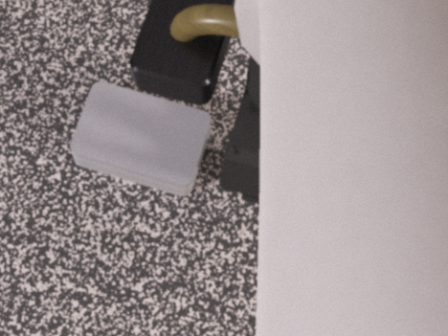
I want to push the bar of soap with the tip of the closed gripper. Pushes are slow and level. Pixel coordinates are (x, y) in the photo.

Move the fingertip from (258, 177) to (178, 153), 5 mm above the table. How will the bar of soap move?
It slides along with almost no turn.

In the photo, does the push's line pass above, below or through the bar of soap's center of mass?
Through it

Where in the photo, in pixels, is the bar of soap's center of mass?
(141, 138)

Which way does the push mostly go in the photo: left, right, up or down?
left
